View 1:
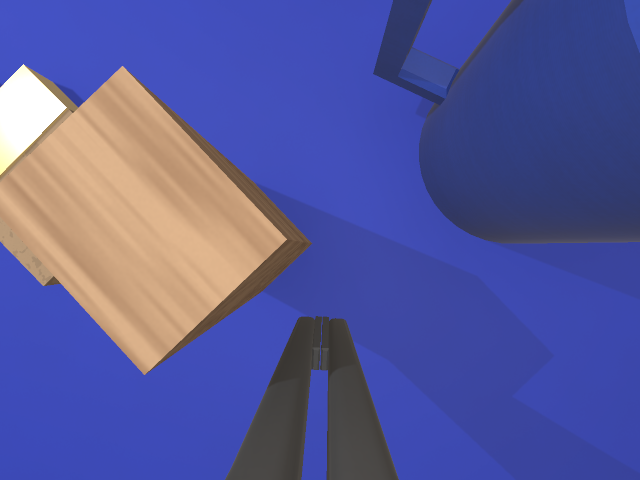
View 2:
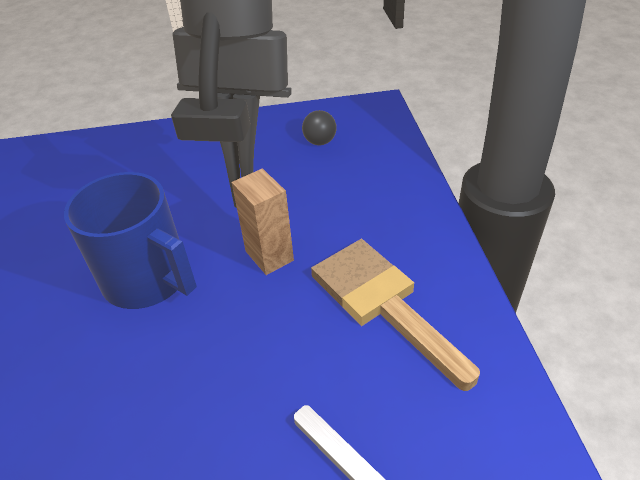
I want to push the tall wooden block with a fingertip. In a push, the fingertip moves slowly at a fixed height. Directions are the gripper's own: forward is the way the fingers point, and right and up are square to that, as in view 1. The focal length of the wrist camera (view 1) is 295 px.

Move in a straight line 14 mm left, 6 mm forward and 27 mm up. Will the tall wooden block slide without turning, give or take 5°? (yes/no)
no

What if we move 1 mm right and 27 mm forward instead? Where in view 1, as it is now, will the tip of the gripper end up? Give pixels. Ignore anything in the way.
[325, 294]

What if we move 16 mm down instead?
[319, 367]

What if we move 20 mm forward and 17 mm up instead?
[325, 261]

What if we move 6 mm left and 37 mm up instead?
[308, 215]
